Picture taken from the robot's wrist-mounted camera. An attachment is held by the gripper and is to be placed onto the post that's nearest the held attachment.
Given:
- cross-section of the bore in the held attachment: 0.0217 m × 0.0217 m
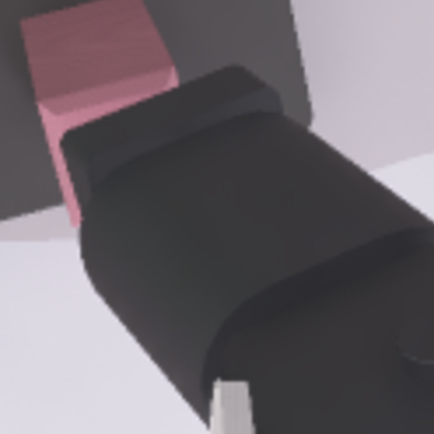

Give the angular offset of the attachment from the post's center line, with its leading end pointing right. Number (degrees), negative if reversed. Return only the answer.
-13

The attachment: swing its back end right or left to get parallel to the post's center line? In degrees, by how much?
Left, 13°

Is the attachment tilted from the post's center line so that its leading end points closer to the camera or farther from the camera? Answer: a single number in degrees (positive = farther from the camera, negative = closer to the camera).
-6

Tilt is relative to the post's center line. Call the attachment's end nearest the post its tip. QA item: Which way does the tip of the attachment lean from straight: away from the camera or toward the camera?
The tip leans 6° toward the camera.

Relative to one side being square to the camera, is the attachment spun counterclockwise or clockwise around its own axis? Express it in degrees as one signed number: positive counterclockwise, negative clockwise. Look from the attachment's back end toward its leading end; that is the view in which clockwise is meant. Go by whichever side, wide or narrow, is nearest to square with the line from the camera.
-28

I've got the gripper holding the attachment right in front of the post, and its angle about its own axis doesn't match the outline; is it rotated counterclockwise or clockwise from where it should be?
It's rotated 2° counterclockwise from where it should be.

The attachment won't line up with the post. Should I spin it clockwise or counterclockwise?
Spin it 2° clockwise.

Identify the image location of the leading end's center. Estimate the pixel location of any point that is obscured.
(175, 184)

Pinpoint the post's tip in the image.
(124, 153)

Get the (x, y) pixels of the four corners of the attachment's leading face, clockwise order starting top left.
(55, 133), (243, 58), (284, 231), (108, 307)

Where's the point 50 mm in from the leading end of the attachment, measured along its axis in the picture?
(349, 349)

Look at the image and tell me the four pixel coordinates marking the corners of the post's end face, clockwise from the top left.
(55, 115), (166, 87), (190, 188), (83, 217)

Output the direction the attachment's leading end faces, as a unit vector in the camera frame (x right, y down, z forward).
[-0.42, -0.39, 0.82]

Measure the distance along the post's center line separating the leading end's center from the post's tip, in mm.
16.1 mm

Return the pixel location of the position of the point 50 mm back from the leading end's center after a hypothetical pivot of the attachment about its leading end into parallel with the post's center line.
(243, 354)

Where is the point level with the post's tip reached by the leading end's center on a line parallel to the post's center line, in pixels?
(159, 144)

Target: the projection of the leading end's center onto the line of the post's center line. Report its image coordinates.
(138, 193)
